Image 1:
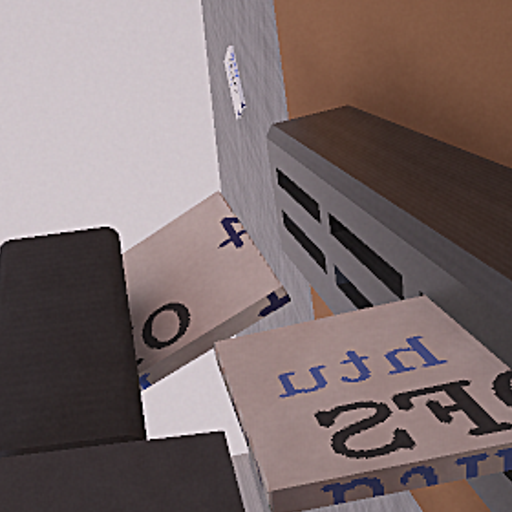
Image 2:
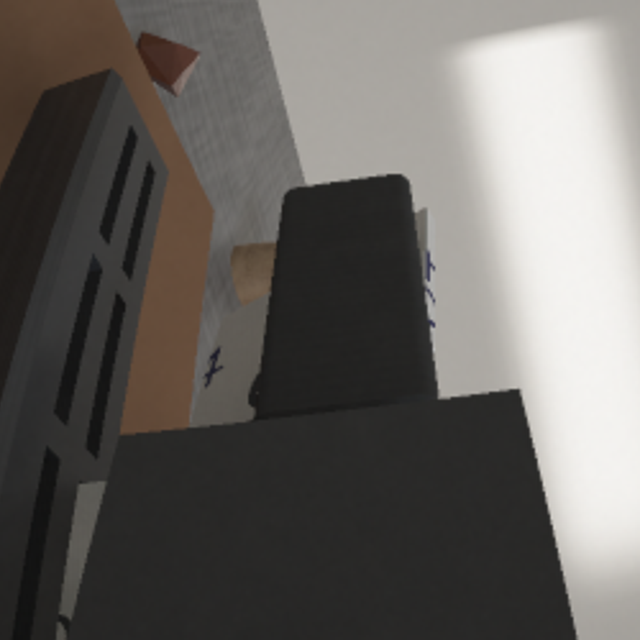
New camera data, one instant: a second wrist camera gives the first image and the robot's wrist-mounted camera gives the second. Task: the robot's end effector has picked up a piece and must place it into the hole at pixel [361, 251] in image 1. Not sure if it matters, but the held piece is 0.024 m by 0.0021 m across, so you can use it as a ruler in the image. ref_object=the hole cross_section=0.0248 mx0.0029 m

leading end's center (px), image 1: [251, 239]
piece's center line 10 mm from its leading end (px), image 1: [173, 288]
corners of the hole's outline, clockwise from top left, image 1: [327, 211], [402, 275], [404, 303], [330, 233]
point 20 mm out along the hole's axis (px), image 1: [185, 292]
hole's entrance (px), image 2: [106, 370]
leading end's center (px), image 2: [207, 385]
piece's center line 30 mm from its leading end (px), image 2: [415, 280]
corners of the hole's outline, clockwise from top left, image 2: [116, 290], [126, 304], [97, 461], [85, 447]
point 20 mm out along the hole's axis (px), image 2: [256, 340]
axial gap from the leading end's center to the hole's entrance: 11.9 mm
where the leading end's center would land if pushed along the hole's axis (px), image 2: [122, 400]
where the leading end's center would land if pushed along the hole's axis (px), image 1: [361, 213]
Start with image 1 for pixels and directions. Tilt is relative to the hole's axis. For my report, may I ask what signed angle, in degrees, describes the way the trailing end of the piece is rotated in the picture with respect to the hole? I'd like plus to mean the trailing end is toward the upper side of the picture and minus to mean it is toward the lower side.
-20°
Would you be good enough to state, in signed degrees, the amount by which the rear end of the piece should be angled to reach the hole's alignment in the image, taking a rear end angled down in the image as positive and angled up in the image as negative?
-20°
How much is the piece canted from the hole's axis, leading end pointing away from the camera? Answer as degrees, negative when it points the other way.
-7
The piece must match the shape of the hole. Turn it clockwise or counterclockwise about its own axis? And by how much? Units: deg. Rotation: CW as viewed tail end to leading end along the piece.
counterclockwise, 11°
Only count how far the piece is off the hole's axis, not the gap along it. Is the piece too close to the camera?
Yes.
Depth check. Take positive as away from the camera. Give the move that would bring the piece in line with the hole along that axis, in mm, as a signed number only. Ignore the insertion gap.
+2.9
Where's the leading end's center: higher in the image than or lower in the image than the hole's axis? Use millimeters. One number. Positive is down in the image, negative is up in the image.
-4.1
